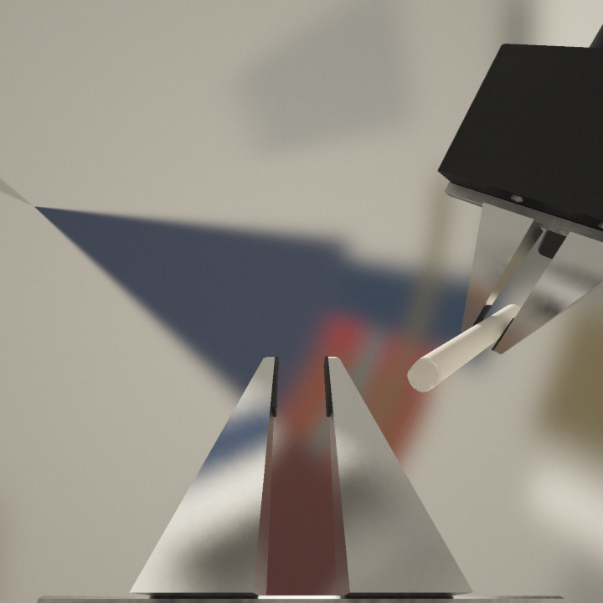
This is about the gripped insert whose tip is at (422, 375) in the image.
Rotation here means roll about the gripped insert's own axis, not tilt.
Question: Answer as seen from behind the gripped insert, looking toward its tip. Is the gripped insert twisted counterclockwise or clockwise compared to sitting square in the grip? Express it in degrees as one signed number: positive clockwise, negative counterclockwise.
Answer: -13
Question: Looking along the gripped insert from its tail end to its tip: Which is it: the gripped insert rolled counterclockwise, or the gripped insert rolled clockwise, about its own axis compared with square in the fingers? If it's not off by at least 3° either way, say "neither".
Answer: Counterclockwise
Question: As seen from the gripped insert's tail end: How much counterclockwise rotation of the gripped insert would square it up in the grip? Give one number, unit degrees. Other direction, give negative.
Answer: -13
